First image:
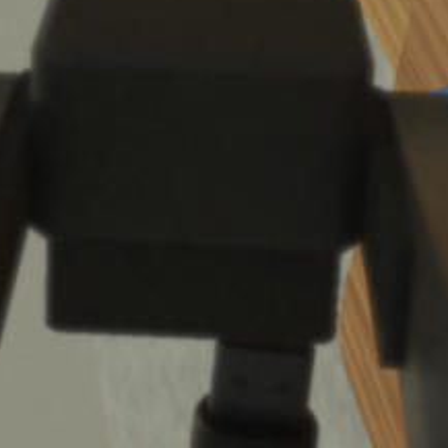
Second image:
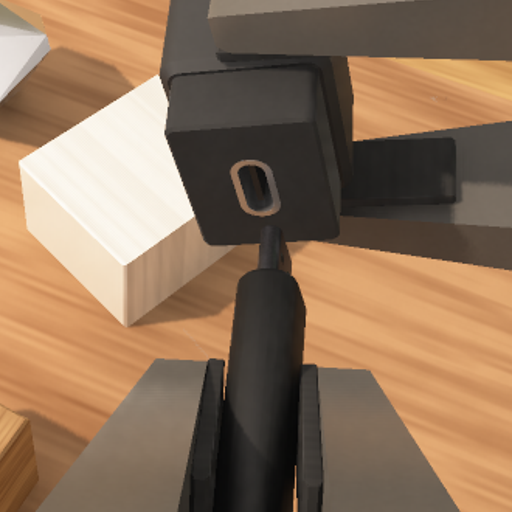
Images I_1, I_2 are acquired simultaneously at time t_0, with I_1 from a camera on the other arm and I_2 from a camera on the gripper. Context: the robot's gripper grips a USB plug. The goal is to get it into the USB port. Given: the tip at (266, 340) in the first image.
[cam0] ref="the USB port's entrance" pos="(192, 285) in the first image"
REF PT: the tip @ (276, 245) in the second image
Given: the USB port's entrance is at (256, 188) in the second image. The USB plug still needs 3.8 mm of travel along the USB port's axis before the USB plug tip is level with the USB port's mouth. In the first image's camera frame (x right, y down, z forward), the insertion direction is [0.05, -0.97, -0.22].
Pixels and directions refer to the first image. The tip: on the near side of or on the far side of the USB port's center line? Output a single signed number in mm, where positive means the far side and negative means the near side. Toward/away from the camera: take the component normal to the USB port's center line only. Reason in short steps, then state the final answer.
The first image: tip at (266, 340), USB port at (192, 285)
The second image: tip at (276, 245), USB port at (256, 188)
Let g be the gap along the axis, d the offset away from the first image's camera, and s the offset to the right in the first image
s ≈ 6.3 mm
In the first image it looks 4.1 mm out along the axis: 0.87 g - 0.49 d + 0.01 s = 4.1
In the second image it looks 2.9 mm across the axis (right is positive): -0.97 d + 0.25 s = 2.9
Solving: g = 3.9 mm, d = -1.4 mm
Final answer: -1.4

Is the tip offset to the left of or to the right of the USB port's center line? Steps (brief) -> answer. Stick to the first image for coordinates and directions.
Tip at (266, 340), USB port at (192, 285)
Gap along the axis ≈ 3.8 mm
Pushed straight in, it lands at (268, 299)
Its miss has a component of 77.1 px right
Scale that way ≈ 12.14 px/mm
Offset = 77.1 / 12.14 = 6.4 mm
Final answer: right

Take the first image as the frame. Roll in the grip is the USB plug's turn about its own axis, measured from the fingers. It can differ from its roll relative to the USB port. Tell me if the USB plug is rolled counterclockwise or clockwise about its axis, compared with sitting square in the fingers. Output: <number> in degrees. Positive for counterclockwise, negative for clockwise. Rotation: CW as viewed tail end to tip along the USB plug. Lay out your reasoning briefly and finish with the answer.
Across its tip, its midline runs from (216, 334) to (315, 346)
Square in the fingers, that would run from (217, 341) to (314, 340)
So it's rolled about 14° counterclockwise
Final answer: 14

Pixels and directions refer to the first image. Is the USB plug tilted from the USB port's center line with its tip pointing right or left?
right
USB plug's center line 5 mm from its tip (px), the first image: (259, 394)
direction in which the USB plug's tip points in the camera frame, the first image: [0.10, -0.97, -0.24]
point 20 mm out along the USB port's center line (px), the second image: (245, 338)
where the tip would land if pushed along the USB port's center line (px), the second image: (278, 219)
